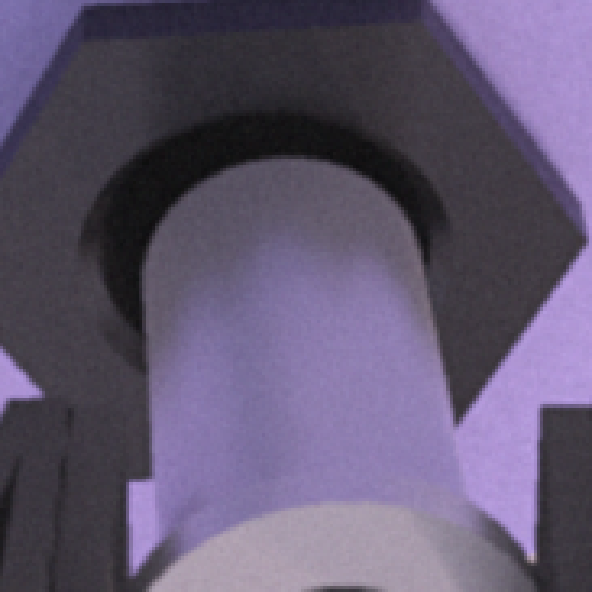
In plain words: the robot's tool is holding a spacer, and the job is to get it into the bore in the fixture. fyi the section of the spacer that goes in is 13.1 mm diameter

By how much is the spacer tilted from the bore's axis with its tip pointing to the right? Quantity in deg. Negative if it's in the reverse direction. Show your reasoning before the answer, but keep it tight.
Tip at [282, 277]
20 mm back along its center line: [317, 550]
If it were straight, that would be at [302, 590]
The difference has a component of 17.4 px to the right
At about 24.26 px/mm, that's 17.4 / 24.26 = 0.7 mm
Its back end leans asin(0.7 / 20) = 2° that way, so its tip points to the left
Answer: -2
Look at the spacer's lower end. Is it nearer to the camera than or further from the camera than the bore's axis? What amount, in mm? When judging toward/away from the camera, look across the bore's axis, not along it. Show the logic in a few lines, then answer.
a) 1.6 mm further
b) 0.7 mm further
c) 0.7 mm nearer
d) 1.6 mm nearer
Tip at [282, 277], bore at [265, 262]
Gap along the axis ≈ 3.1 mm
Pushed straight in, it lands at [279, 235]
Its miss has a component of 25.5 px nearer to the camera
Scale that way ≈ 16.31 px/mm
Offset = 25.5 / 16.31 = 1.6 mm
Answer: d
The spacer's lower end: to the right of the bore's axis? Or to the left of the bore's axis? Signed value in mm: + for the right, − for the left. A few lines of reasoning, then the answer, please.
Tip at [282, 277], bore at [265, 262]
Gap along the axis ≈ 3.1 mm
Pushed straight in, it lands at [279, 235]
Its miss has a component of 15.5 px to the right
Scale that way ≈ 20.78 px/mm
Offset = 15.5 / 20.78 = 0.7 mm
Answer: +0.7
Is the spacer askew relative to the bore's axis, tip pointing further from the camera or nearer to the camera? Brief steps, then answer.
If it were straight, the spacer would be seen about 40° from end-on
It's seen about 34° from end-on
Its back end leans 40 - 34 = 6° nearer to the camera, so its tip points further from the camera
Answer: Further
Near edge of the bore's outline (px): [257, 127]
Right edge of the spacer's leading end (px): [419, 265]
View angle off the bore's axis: 39°
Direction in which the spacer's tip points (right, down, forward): [-0.09, -0.40, 0.91]
